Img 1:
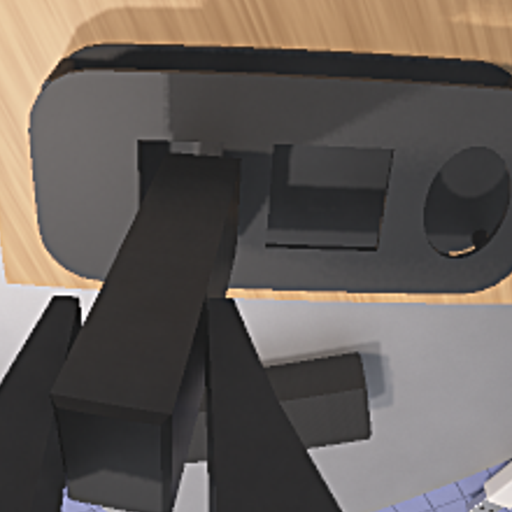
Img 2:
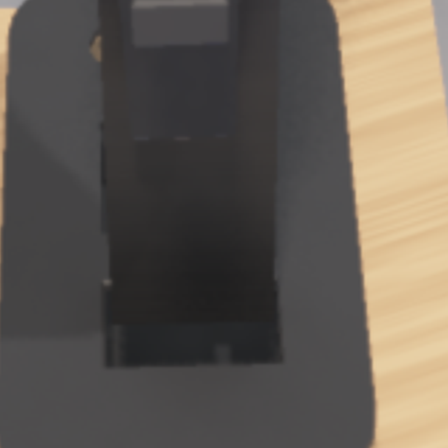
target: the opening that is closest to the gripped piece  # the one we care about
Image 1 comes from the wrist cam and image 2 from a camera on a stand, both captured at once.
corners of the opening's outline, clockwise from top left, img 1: (139, 141), (222, 144), (218, 243), (141, 239)
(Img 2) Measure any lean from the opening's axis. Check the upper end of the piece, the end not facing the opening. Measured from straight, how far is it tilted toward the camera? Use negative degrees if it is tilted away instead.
7°
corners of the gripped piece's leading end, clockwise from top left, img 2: (119, 253), (261, 250), (265, 320), (120, 323)
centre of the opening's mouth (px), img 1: (180, 194)
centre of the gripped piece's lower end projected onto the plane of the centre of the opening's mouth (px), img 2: (191, 296)
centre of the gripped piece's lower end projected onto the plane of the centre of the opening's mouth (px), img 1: (203, 195)
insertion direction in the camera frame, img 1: [0.10, -0.45, 0.89]
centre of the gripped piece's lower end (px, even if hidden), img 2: (191, 286)
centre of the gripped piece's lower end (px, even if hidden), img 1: (203, 200)
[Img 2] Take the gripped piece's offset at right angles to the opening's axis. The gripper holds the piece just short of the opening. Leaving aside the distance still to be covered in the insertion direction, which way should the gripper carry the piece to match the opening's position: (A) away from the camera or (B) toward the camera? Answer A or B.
B
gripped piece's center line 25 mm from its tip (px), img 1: (182, 263)
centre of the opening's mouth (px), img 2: (191, 321)
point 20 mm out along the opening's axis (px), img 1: (172, 242)
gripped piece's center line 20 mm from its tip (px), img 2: (190, 195)
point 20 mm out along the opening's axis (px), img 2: (188, 219)
